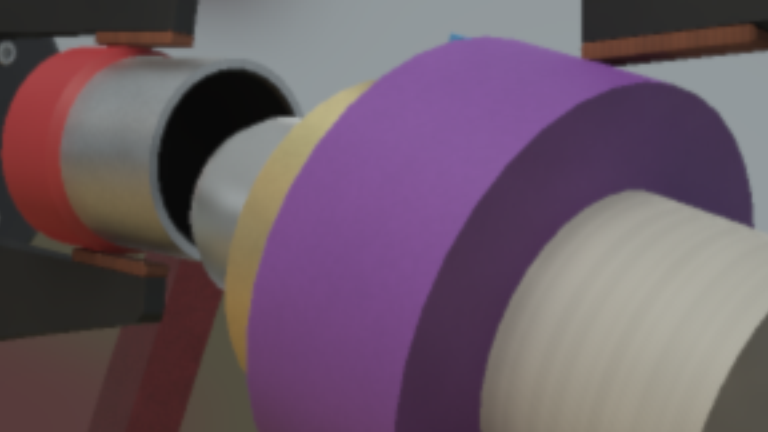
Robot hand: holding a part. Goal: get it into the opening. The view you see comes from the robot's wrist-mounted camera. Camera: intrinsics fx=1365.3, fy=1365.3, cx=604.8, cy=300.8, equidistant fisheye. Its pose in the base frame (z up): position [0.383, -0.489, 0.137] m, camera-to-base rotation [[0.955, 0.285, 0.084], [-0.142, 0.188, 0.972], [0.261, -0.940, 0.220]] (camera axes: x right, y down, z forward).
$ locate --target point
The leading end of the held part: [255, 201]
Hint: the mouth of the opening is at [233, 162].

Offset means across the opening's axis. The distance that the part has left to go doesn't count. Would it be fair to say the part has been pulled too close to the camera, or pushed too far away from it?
pulled

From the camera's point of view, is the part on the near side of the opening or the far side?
The near side.

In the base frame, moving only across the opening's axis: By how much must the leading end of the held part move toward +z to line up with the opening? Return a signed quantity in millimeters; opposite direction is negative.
7.1

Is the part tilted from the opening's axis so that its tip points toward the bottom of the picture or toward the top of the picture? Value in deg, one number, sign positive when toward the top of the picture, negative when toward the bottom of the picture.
11

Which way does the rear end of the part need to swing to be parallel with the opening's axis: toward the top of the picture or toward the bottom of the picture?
Up

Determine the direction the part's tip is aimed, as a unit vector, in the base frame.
[-0.78, 0.58, 0.22]

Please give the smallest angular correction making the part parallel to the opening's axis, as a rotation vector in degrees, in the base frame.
[-7, -7, -3]

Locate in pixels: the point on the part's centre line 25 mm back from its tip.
[383, 258]

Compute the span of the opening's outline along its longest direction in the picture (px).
179

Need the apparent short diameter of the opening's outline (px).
137

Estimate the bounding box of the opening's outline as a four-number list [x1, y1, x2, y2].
[160, 72, 299, 250]

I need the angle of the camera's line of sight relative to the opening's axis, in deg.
39

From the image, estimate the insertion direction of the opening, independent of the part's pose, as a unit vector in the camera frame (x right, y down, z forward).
[-0.81, -0.14, 0.57]

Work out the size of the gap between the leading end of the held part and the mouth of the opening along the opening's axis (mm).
15.9

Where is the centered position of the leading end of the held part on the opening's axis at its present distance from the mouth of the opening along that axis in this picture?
[305, 170]

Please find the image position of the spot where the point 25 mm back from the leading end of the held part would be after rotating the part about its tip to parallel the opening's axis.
[389, 220]

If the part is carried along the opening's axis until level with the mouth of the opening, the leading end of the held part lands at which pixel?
[183, 191]
